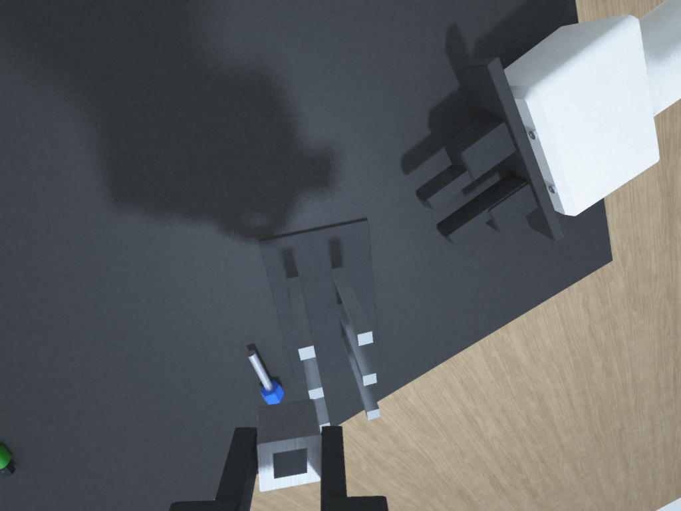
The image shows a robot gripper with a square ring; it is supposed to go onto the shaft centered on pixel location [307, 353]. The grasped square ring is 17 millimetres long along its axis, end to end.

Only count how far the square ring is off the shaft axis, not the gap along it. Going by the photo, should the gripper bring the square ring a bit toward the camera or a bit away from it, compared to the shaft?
A bit away from the camera, 4.1 mm.

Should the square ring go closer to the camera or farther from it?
Farther

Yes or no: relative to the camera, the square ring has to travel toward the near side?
No

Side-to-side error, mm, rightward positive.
-12.5 mm

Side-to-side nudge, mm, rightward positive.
12.5 mm

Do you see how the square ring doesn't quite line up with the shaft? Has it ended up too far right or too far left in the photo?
It's ended up too far left.

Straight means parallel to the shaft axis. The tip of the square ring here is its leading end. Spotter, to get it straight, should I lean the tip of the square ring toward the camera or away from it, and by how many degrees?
Toward the camera, 9°

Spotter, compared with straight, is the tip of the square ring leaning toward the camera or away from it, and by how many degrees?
Away from the camera, 9°

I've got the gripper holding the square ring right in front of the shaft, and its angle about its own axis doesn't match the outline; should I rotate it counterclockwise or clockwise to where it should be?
Rotate it 11° counterclockwise.

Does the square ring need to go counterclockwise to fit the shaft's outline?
Yes
